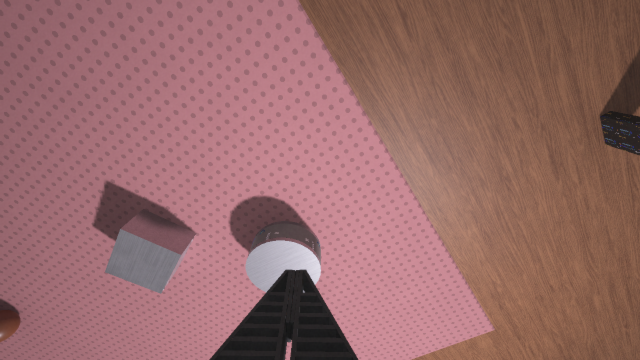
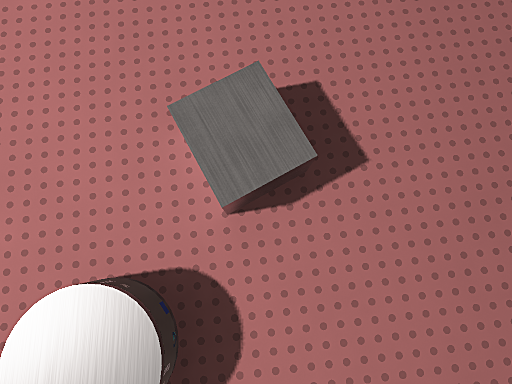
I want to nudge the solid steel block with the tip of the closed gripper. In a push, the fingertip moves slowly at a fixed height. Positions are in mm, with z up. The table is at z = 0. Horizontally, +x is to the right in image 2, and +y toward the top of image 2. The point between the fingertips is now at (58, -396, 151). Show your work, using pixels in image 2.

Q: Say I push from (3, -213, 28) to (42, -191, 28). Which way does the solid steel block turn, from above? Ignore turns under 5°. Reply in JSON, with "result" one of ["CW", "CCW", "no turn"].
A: Center of mass: (242, 141)
Path: (156, 178) to (219, 145)
Looking along the push, its line passes 1 mm left of the center of mass.
That leaves almost no lever to turn it.
Answer: {"result": "no turn"}
